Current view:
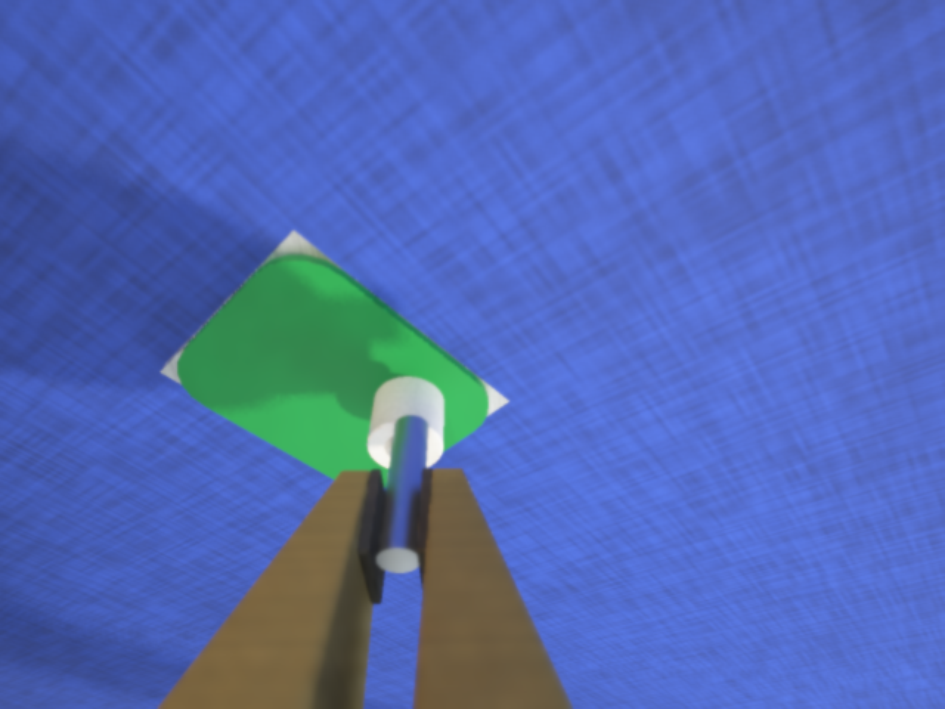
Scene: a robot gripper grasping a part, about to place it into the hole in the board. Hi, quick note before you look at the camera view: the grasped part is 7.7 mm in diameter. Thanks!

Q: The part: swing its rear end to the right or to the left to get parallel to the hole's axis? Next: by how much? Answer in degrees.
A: Right, 1°
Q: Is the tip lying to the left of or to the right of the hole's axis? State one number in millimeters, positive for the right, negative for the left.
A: 1.1
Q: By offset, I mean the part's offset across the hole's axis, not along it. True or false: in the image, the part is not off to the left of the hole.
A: True
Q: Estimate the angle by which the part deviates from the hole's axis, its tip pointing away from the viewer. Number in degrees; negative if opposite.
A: 1
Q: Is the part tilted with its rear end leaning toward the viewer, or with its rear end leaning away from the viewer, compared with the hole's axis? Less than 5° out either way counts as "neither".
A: neither
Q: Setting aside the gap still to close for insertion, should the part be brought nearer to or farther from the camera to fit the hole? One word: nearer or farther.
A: farther
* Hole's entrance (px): (404, 448)
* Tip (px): (411, 427)
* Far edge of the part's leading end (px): (410, 439)
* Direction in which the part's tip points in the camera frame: [-0.01, -0.61, 0.79]
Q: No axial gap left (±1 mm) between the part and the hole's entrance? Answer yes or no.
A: Yes
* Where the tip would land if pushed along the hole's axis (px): (411, 427)
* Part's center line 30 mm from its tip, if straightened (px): (401, 550)
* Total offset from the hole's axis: 7.2 mm
